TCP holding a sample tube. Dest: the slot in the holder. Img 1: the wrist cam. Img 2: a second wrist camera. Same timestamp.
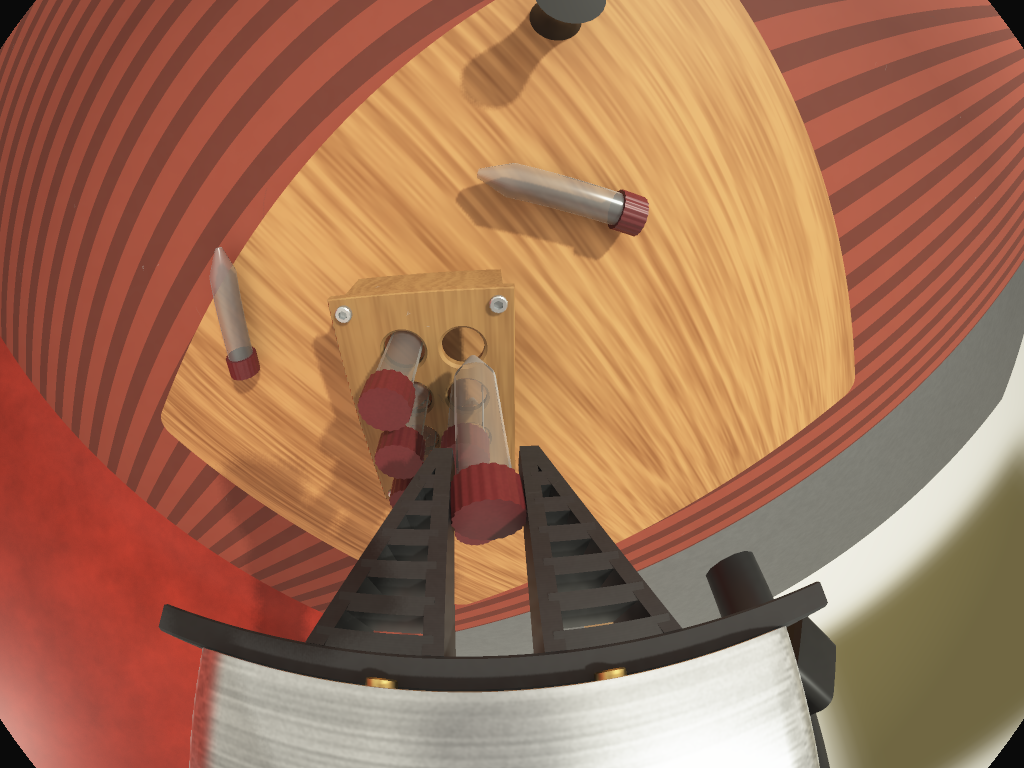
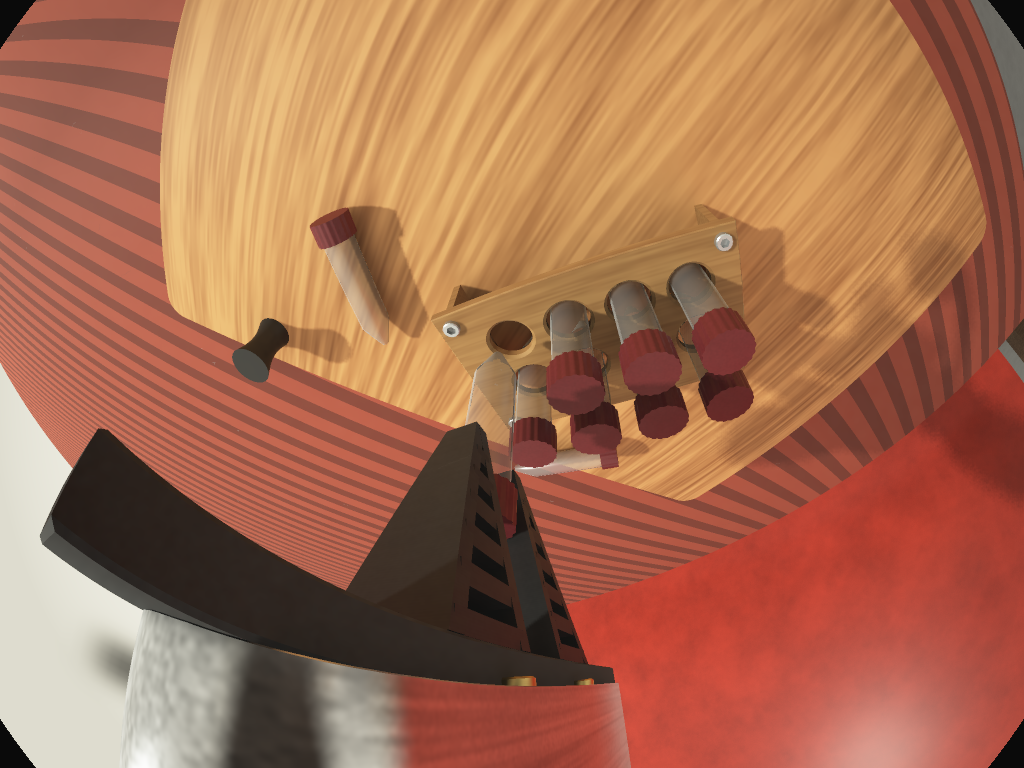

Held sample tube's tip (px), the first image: (473, 359)
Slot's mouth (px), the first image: (462, 348)
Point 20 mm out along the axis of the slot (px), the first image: (460, 380)
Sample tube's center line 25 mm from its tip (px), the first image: (477, 410)
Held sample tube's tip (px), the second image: (497, 355)
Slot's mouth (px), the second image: (510, 340)
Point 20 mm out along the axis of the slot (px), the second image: (507, 381)
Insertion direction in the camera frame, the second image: [0.05, -0.71, 0.71]
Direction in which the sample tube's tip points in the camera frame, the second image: [0.04, -0.65, 0.76]
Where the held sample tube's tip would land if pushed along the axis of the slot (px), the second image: (500, 333)
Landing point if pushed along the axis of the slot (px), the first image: (473, 342)
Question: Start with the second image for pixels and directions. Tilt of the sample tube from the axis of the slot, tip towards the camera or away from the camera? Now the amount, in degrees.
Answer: 4° away
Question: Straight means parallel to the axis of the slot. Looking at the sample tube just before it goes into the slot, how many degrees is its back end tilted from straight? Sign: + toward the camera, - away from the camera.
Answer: +4°
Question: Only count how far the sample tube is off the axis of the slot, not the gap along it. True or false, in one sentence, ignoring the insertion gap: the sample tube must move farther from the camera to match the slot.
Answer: True, it must move farther from the camera.
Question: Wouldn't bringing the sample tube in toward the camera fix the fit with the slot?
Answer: No
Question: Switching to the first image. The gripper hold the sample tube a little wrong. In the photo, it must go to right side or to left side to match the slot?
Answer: Left side
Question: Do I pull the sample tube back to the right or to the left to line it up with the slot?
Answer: left
